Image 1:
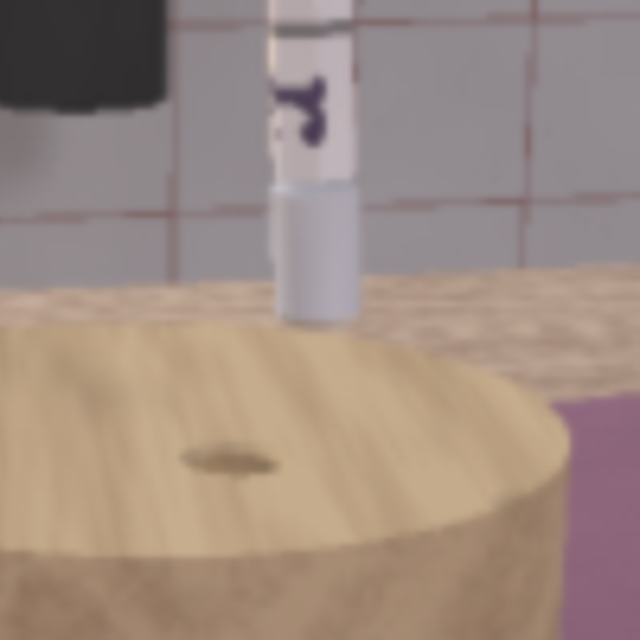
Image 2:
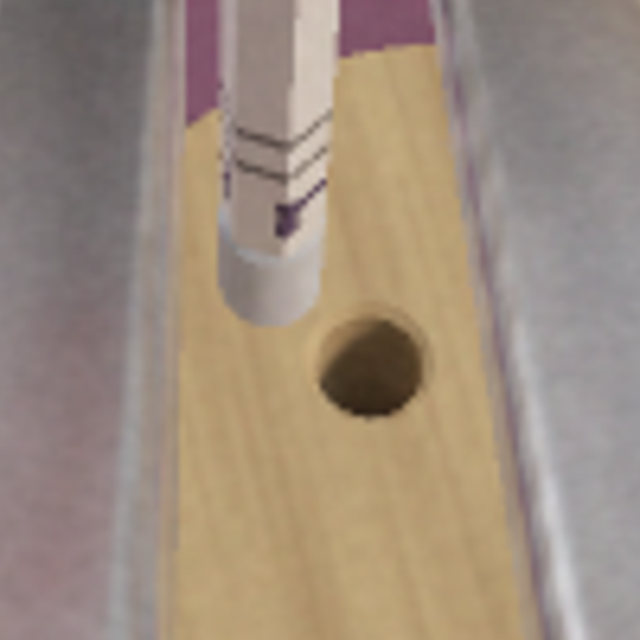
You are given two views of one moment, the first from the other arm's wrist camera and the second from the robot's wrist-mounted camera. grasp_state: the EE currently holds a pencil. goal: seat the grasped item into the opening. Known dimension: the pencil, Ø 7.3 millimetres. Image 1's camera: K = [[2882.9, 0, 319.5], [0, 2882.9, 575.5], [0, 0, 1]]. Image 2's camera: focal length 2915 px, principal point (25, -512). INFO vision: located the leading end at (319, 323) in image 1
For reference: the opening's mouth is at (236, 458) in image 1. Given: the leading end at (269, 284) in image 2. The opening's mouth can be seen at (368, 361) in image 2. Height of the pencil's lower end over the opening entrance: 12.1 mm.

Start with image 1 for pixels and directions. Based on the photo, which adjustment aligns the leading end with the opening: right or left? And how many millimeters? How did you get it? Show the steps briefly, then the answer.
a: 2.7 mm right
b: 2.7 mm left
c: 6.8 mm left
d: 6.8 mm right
Leading end at (319, 323), opening at (236, 458)
Gap along the axis ≈ 12.1 mm
Pushed straight in, it lands at (316, 462)
Its miss has a component of 80.2 px right
Scale that way ≈ 11.73 px/mm
Offset = 80.2 / 11.73 = 6.8 mm
Answer: c
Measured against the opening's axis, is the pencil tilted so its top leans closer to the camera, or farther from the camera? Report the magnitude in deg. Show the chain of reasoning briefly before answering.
If it were straight, the pencil would be seen about 76° from end-on
It's seen about 80° from end-on
Its top leans 80 - 76 = 4° farther from the camera, so its leading end points closer to the camera
Answer: Farther, 4°
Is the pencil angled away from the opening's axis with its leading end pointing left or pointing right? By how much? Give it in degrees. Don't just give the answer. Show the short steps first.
Leading end at (319, 323)
20 mm back along its center line: (312, 82)
If it were straight, that would be at (325, 85)
The difference has a component of 13.0 px left
At about 12.24 px/mm, that's 13.0 / 12.24 = 1.1 mm
Its top leans asin(1.1 / 20) = 3° that way, so its leading end points right
Answer: Right, 3°
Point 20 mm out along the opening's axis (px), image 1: (239, 227)
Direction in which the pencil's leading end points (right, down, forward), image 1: [0.03, 0.97, 0.26]
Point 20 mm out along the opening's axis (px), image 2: (362, 230)
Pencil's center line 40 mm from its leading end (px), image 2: (279, 14)
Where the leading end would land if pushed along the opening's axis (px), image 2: (276, 361)
